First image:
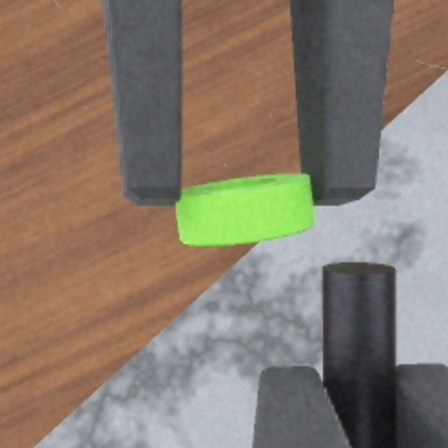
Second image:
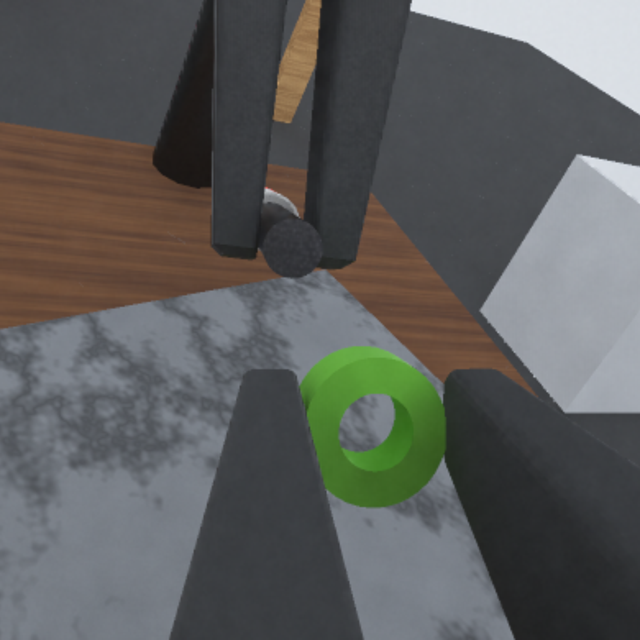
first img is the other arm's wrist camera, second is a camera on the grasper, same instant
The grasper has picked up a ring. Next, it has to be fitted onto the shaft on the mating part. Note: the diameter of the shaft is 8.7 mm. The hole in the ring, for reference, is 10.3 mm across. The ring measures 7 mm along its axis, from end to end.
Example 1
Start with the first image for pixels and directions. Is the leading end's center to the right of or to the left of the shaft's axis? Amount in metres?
Left, 0.0146 m

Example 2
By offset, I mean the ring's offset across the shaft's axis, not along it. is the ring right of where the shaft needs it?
no

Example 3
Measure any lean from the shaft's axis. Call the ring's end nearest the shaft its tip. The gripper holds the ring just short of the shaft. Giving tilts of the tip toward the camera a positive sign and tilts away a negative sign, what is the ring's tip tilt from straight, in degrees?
-2.0°

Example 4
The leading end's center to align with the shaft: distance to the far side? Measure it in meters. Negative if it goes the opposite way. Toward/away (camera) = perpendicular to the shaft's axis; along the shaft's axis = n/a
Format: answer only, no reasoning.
-0.0208

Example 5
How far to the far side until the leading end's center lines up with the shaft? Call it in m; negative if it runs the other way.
-0.0208

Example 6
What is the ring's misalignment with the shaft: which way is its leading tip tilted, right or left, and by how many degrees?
Right, 7.0 degrees

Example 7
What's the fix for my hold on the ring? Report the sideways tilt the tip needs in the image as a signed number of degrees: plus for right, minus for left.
-7.0°
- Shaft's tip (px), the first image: [358, 268]
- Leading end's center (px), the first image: [247, 232]
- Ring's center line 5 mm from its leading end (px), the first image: [243, 198]
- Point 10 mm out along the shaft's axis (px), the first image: [358, 184]
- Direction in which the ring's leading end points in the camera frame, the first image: [0.13, 0.99, 0.05]
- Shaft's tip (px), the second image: [292, 248]
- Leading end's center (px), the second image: [359, 415]
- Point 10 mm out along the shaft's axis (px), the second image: [300, 256]
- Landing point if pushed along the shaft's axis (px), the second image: [357, 411]
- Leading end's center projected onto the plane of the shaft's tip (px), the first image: [247, 242]

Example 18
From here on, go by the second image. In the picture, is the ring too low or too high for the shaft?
It's too low in the picture.
